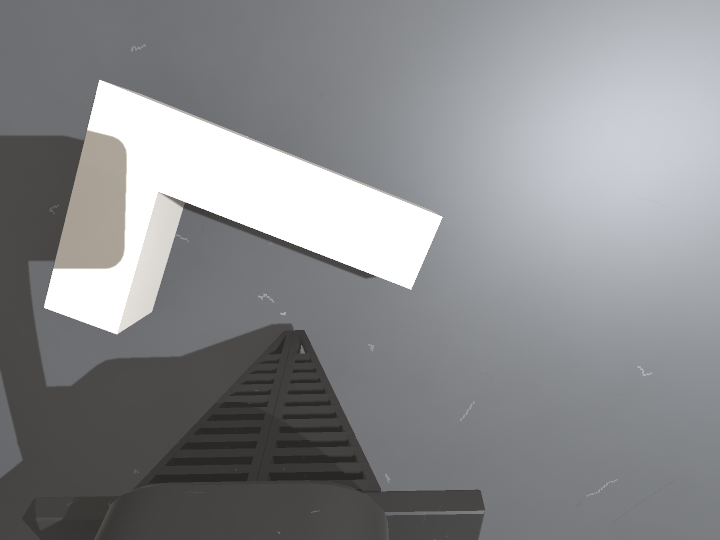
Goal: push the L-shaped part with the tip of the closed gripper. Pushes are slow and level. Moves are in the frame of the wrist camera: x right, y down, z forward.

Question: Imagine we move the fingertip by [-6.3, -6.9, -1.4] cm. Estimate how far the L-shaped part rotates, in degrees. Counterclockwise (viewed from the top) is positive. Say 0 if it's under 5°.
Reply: -23
